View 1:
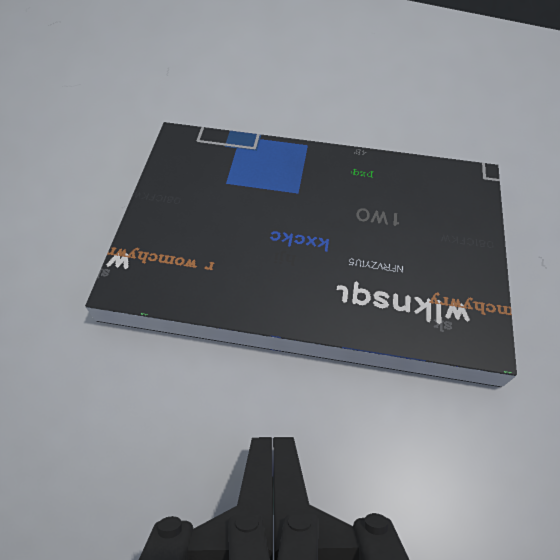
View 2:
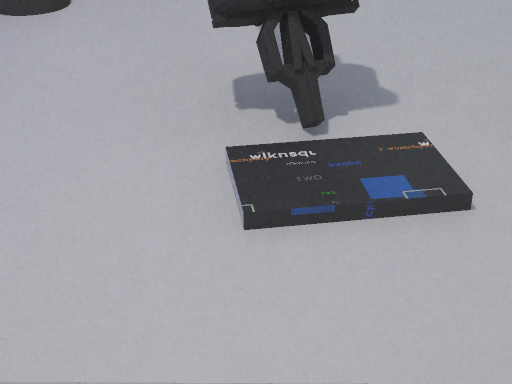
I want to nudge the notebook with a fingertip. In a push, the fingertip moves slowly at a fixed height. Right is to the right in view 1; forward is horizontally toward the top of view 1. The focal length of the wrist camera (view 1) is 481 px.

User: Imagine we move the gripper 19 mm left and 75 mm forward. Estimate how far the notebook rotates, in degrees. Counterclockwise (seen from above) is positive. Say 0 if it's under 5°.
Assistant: -25

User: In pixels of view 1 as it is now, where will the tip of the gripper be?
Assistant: (221, 248)
